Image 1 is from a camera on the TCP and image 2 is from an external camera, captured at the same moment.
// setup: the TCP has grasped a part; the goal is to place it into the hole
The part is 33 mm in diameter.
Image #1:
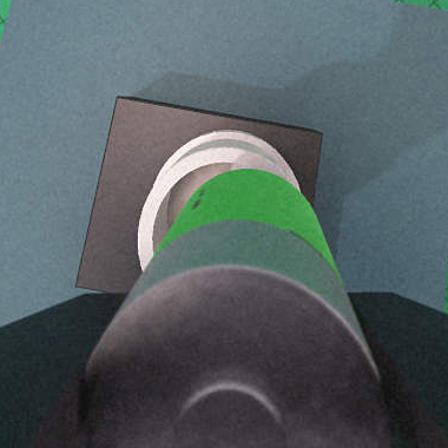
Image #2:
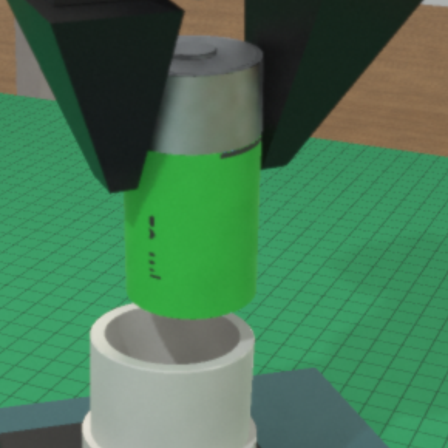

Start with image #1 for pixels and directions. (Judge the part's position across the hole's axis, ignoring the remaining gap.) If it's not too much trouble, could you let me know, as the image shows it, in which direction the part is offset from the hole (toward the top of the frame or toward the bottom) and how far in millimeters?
Toward the top of the frame, 0.9 mm
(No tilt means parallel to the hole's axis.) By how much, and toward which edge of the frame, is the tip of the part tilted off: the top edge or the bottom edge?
2° toward the top edge
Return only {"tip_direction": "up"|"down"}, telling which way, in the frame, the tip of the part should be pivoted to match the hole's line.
{"tip_direction": "down"}
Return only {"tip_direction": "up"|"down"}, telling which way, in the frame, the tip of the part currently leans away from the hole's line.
{"tip_direction": "up"}
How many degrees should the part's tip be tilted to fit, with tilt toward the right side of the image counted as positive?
-3°
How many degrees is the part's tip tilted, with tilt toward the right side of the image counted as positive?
3°
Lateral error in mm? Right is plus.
5.5 mm
